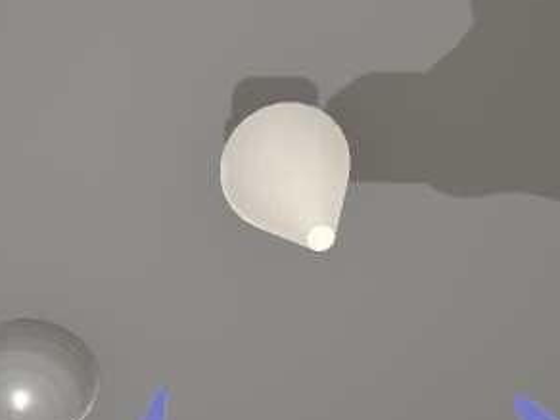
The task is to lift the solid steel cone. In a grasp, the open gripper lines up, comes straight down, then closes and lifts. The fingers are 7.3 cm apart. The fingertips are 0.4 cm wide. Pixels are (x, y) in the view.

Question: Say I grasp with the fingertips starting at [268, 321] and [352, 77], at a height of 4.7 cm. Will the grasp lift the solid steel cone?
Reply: Yes
